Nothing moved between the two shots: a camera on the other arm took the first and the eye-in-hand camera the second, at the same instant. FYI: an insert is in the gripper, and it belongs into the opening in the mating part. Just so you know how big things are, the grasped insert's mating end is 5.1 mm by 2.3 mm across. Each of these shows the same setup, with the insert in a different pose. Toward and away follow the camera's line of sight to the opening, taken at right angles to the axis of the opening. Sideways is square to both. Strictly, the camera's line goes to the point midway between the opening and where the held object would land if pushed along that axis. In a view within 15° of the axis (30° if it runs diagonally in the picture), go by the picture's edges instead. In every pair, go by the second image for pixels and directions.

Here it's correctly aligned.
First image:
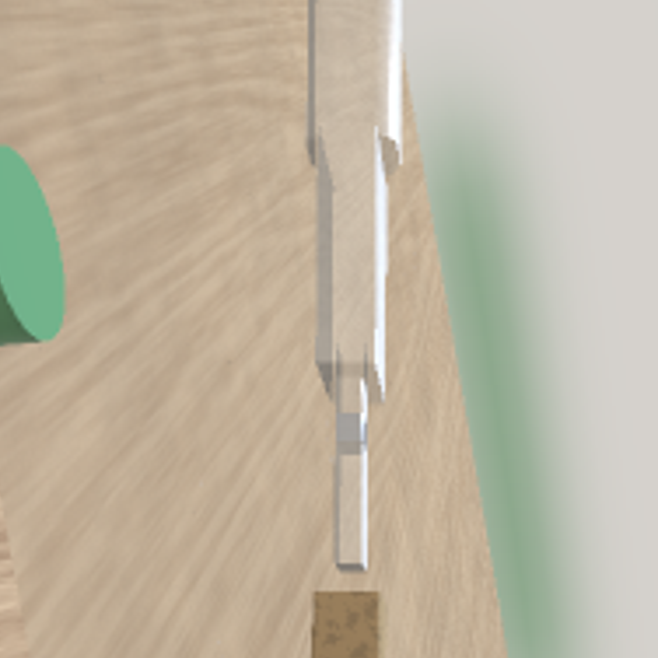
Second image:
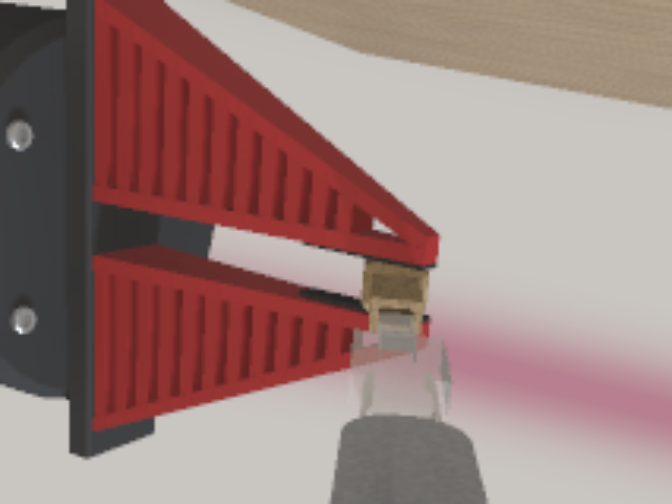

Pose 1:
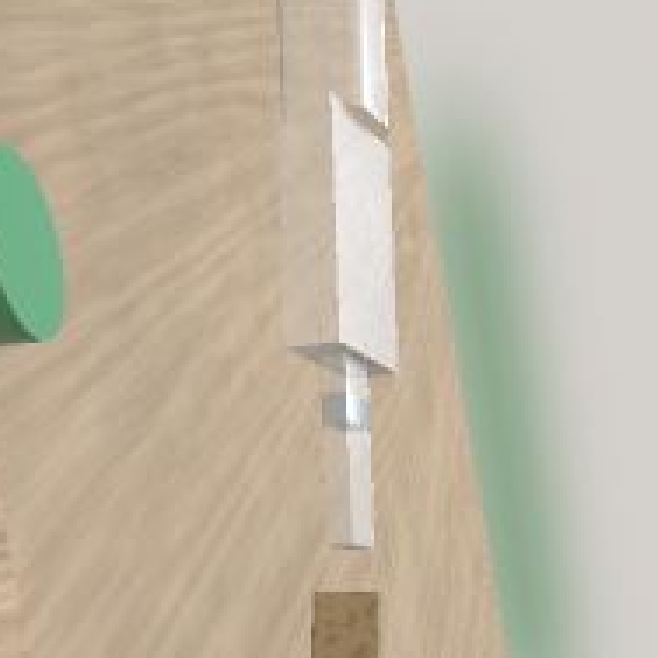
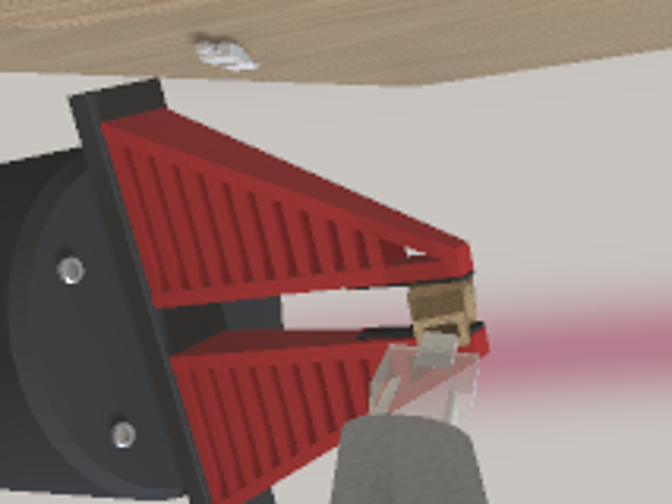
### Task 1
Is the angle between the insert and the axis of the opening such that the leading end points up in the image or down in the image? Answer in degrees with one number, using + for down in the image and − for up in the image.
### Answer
1

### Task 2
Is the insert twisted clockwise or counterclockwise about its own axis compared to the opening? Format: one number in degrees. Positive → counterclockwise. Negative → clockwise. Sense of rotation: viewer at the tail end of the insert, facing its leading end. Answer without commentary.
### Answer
-18

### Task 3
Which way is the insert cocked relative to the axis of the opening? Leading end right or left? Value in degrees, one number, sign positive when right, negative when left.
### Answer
4

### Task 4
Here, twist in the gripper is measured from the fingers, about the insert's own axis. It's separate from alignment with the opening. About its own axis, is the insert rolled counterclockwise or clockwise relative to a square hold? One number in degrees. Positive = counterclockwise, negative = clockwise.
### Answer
0

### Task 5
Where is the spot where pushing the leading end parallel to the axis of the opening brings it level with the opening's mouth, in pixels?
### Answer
(441, 333)

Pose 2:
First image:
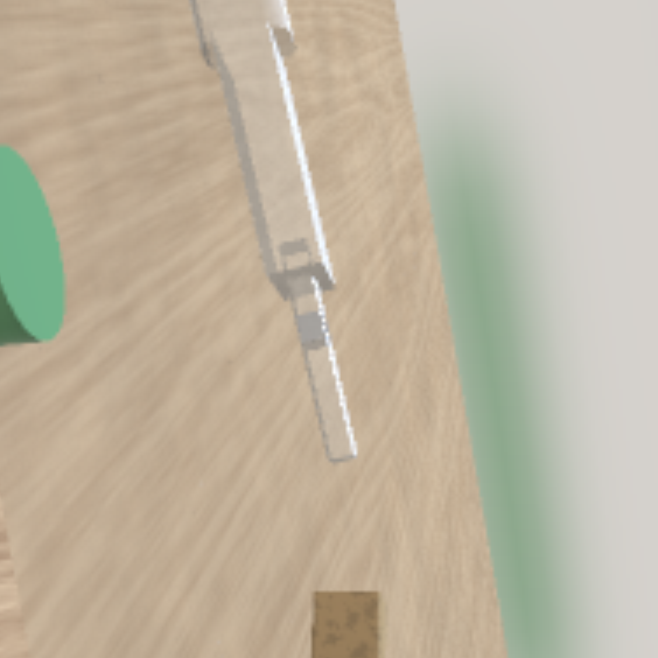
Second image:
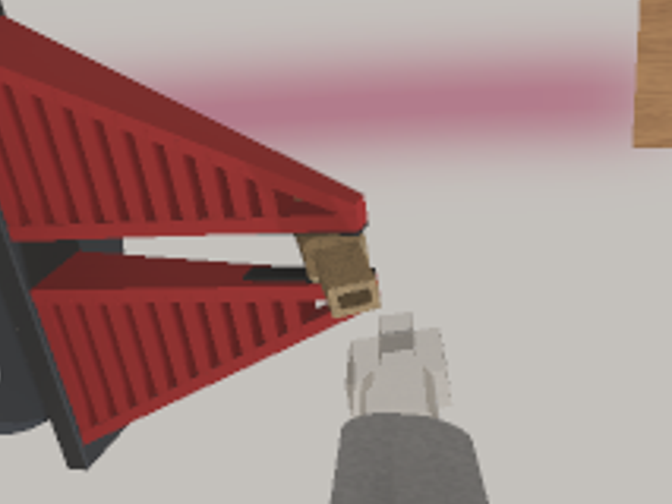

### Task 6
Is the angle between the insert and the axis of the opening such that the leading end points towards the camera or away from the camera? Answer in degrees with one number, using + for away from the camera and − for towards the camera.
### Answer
15

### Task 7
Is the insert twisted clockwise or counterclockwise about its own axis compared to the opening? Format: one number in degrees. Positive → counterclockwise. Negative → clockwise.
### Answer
0

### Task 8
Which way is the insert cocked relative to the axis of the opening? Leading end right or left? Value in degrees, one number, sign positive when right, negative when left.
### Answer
6

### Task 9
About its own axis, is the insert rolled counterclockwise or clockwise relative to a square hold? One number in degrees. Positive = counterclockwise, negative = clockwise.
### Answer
14

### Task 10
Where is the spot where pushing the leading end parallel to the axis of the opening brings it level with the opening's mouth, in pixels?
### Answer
(380, 287)

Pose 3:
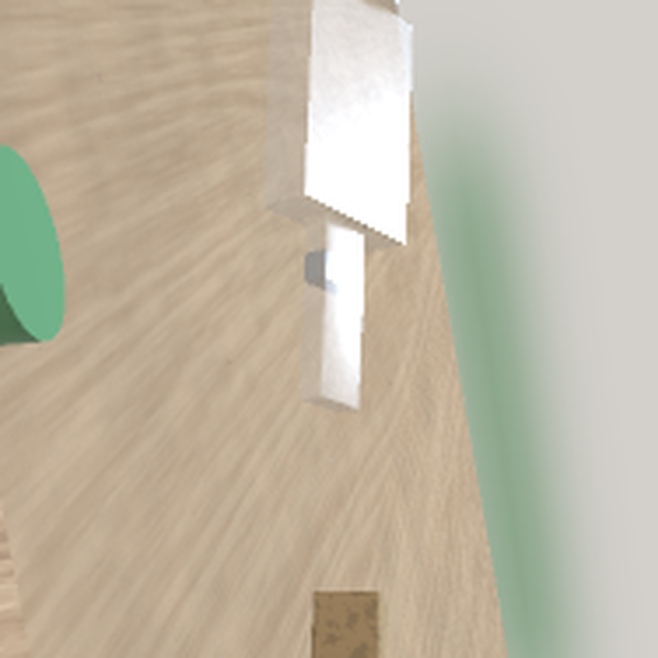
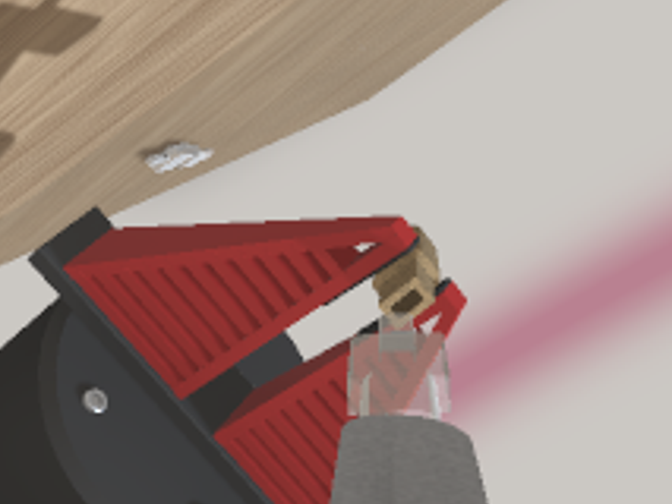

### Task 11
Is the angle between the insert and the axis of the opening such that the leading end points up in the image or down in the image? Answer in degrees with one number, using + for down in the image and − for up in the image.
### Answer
-1

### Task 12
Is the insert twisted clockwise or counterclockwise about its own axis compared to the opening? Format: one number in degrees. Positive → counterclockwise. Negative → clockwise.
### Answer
-36

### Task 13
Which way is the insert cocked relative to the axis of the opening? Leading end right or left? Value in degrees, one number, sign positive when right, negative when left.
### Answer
-1

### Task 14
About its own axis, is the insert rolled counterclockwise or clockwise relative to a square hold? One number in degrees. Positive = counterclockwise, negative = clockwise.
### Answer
8

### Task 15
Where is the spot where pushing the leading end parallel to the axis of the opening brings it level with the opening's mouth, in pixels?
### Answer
(397, 297)

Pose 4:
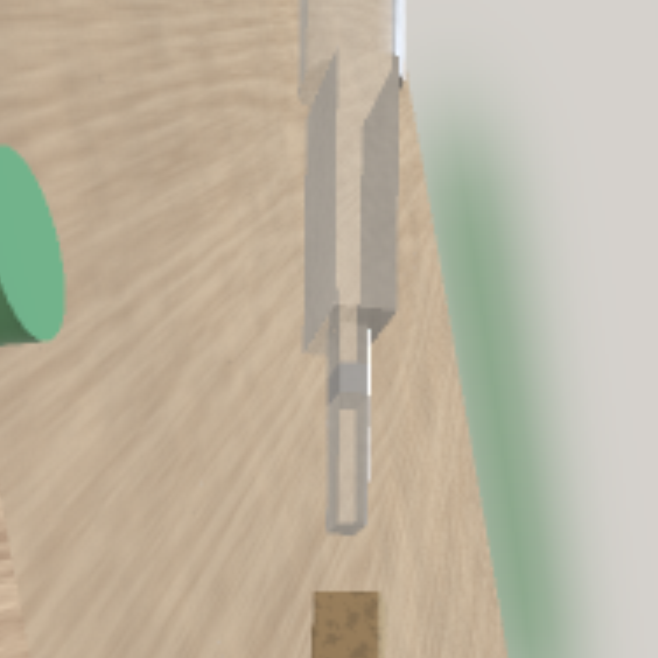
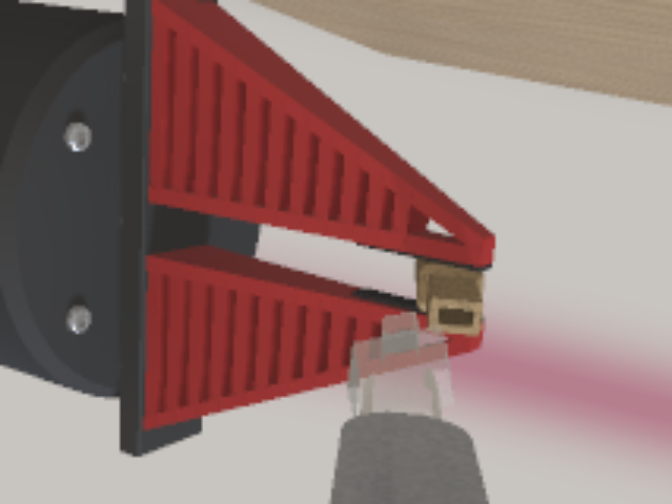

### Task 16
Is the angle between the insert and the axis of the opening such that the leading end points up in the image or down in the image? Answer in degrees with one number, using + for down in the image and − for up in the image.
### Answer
0

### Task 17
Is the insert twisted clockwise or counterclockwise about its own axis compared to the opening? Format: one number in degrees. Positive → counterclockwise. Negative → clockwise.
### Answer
17

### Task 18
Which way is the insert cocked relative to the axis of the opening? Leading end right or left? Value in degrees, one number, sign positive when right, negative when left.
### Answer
0

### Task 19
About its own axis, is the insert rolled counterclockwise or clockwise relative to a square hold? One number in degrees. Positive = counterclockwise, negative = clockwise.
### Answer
17

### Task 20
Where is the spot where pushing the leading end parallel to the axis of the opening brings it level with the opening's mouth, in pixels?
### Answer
(400, 314)
